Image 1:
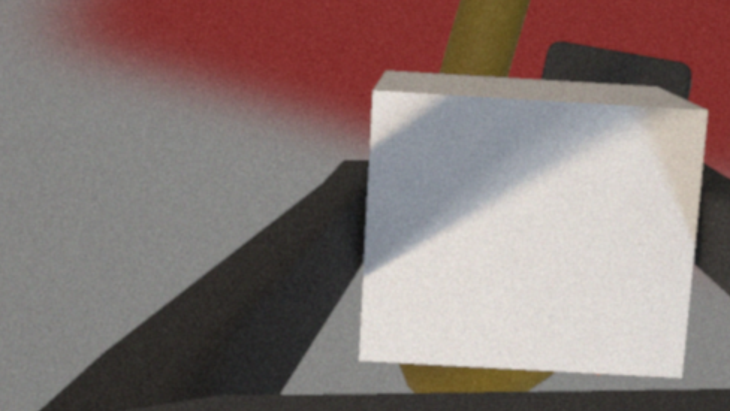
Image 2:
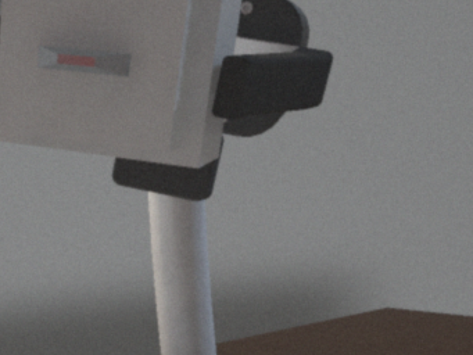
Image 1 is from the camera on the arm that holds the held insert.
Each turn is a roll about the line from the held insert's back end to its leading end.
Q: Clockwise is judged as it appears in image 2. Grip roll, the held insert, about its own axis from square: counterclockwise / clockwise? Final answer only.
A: counterclockwise
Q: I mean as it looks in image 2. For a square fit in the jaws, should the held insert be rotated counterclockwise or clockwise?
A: clockwise
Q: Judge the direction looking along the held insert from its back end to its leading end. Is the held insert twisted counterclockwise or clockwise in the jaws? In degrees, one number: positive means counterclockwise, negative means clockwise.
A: -5
